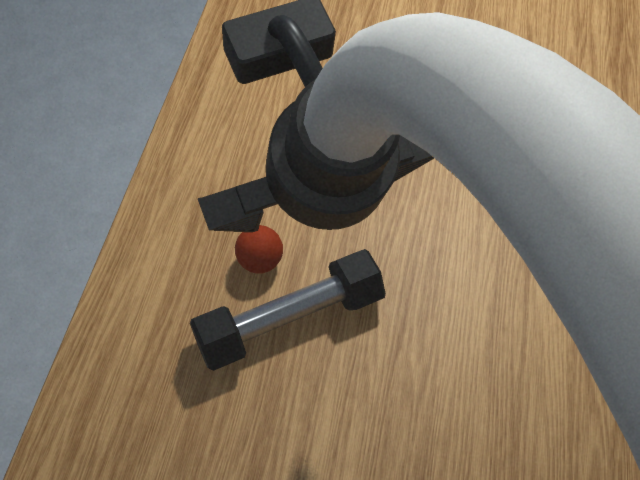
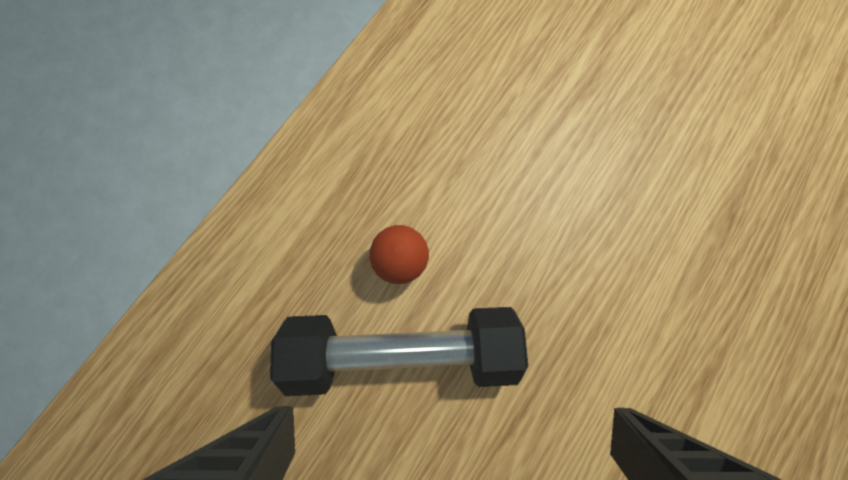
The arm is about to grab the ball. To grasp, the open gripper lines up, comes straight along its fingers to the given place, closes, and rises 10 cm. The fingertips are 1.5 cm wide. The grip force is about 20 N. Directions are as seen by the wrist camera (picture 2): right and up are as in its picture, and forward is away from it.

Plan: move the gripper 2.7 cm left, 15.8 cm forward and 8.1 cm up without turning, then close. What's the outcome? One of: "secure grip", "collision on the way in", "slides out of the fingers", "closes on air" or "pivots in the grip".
closes on air

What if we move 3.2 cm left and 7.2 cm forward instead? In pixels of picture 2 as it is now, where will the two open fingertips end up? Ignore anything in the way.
(281, 351) and (468, 353)

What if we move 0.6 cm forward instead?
(301, 420) and (602, 421)
